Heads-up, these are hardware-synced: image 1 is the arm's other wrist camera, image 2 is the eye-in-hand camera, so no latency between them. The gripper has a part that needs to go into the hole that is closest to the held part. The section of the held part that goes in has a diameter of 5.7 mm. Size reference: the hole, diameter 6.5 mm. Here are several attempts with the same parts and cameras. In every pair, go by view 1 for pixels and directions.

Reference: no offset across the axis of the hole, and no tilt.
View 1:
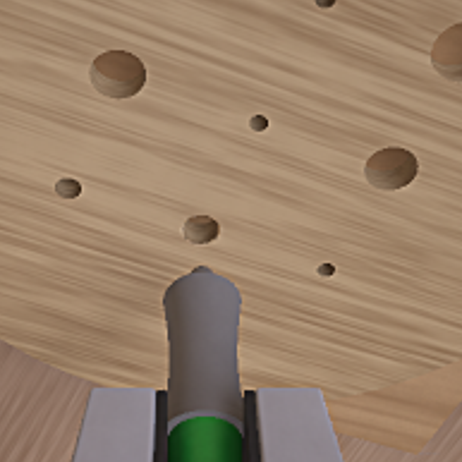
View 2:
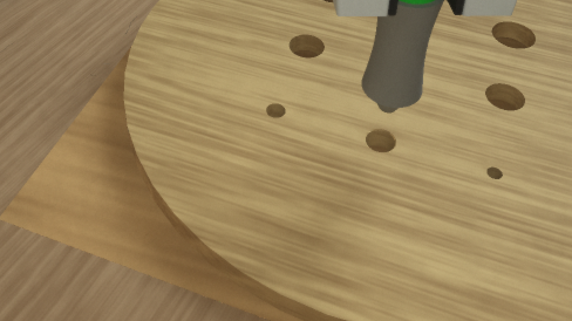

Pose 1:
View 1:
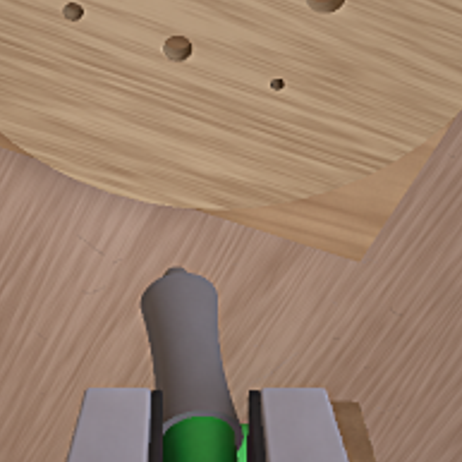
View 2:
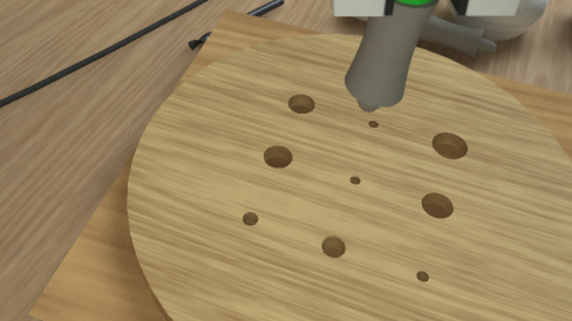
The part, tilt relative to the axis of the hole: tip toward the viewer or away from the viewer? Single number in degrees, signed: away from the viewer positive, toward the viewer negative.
0

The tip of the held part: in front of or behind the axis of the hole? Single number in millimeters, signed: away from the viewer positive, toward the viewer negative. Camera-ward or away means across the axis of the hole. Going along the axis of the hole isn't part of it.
6.9

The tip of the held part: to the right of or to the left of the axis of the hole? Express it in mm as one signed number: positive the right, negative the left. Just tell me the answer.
0.4
